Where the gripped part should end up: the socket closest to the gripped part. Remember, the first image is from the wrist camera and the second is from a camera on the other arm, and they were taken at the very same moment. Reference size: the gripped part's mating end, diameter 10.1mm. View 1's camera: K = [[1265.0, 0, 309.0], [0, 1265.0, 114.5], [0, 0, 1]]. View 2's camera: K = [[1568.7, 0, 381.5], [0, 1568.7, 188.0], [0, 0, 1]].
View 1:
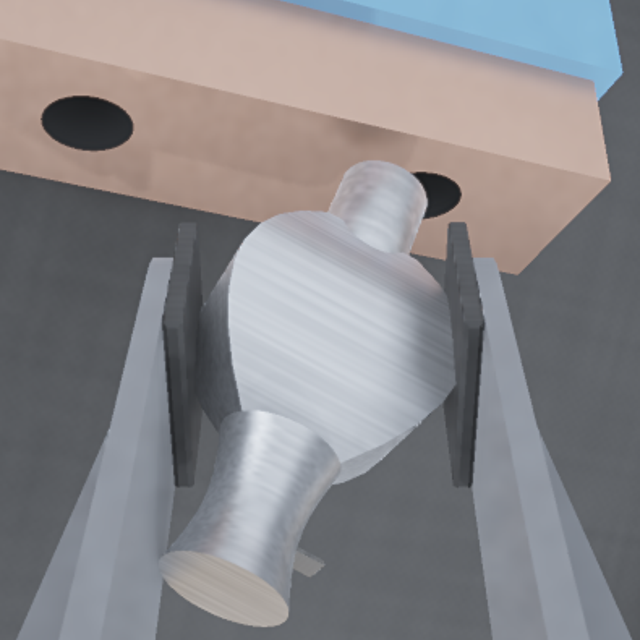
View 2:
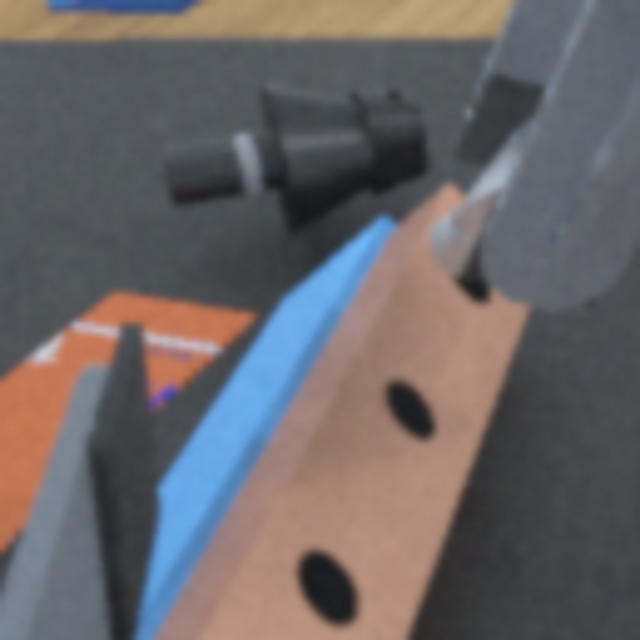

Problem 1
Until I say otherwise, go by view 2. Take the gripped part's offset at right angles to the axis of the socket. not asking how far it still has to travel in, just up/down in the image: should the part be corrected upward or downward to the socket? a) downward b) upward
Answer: a

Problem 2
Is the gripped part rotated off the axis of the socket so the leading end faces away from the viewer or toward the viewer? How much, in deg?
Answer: Away, 20 degrees

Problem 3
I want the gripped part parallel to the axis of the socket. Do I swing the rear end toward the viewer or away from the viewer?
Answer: Away

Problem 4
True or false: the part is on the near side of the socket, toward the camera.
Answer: True

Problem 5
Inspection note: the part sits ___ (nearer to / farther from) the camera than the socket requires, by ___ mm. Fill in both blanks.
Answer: Nearer to, 9.6 mm

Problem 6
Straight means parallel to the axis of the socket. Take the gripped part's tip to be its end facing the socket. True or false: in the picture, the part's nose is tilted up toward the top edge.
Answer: True

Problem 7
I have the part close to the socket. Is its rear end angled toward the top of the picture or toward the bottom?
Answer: Bottom
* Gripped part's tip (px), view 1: (385, 190)
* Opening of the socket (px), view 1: (418, 196)
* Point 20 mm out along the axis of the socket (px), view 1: (427, 341)
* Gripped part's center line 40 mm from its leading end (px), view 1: (262, 492)
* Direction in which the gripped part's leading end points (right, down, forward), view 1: [0.33, -0.67, 0.66]
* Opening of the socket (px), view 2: (469, 279)
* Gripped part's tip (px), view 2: (452, 248)
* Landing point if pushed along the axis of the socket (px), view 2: (427, 268)
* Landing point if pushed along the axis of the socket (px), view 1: (383, 148)

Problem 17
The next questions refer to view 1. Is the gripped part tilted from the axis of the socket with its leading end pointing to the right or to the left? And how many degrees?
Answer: Right, 18 degrees

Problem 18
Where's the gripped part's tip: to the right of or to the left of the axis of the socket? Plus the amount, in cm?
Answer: Left, 0.39 cm
